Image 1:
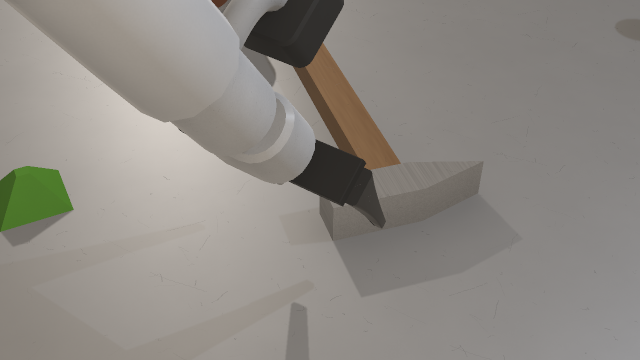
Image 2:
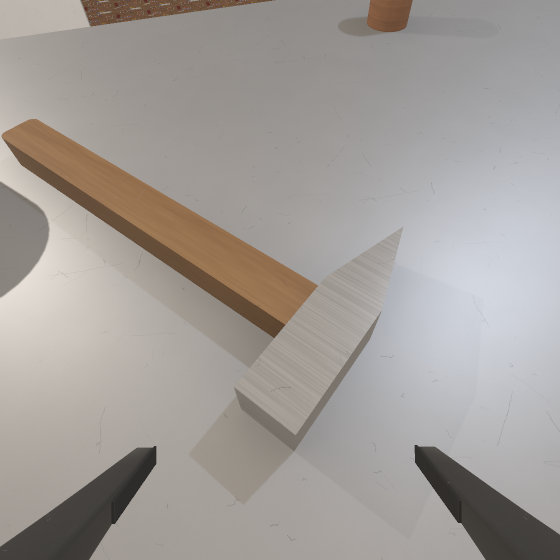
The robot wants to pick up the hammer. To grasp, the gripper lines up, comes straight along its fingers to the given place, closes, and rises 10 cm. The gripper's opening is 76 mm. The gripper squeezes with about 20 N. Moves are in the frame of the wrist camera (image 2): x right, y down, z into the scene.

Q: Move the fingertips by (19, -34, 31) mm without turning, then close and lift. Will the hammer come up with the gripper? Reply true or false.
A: false

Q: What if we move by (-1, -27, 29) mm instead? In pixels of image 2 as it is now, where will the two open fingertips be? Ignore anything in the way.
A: (179, 345) and (383, 344)

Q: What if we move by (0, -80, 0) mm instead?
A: (156, 185) and (414, 182)
